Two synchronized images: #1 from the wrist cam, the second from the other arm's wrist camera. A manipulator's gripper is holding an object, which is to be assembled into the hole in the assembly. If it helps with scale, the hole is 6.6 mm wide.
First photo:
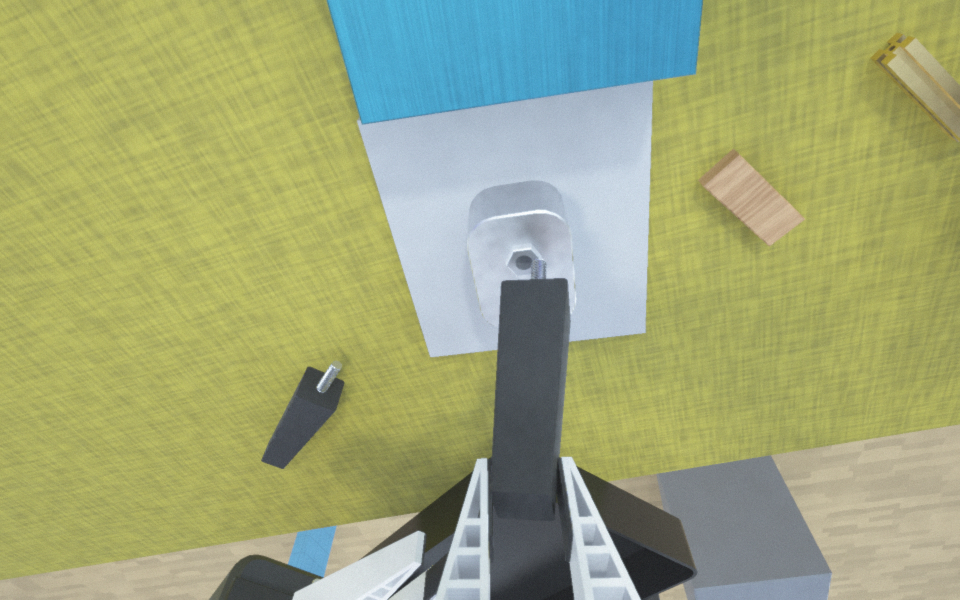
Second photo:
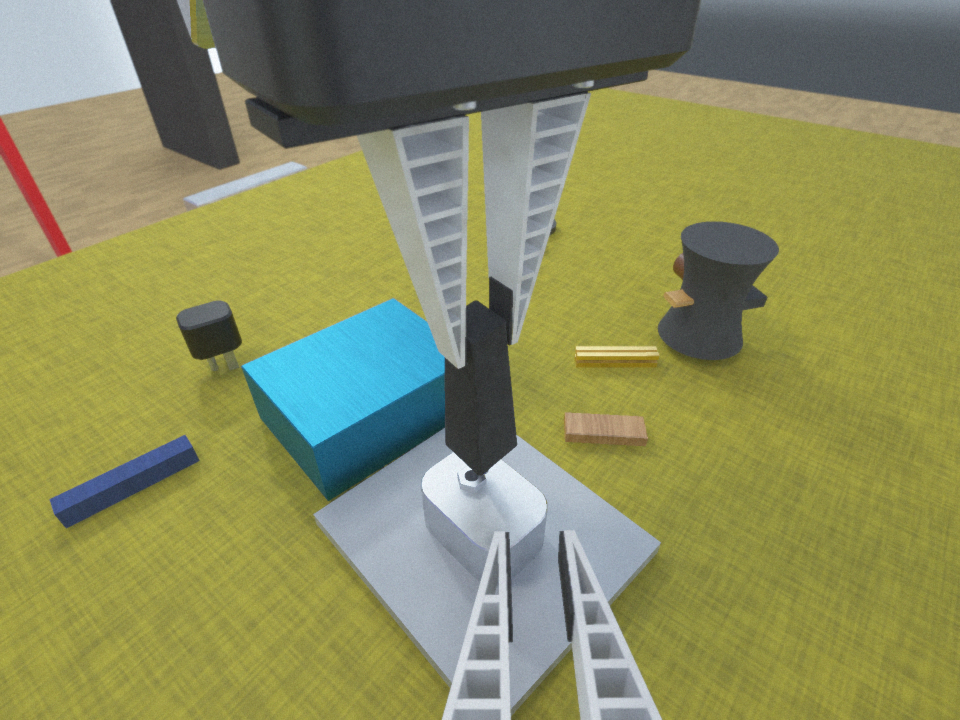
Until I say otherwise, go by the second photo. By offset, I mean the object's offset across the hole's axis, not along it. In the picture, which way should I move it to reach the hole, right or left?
left

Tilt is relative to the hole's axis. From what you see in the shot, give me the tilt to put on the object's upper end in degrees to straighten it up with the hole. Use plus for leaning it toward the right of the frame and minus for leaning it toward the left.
2°

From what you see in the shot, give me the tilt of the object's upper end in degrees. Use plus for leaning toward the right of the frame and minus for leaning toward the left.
-2°

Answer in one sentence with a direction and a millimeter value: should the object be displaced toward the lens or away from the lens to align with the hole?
It should be displaced 3.1 mm toward the lens.

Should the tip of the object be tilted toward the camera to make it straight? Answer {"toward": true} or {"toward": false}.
{"toward": true}

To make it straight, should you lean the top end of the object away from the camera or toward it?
away

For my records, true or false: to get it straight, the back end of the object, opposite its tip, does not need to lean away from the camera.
False
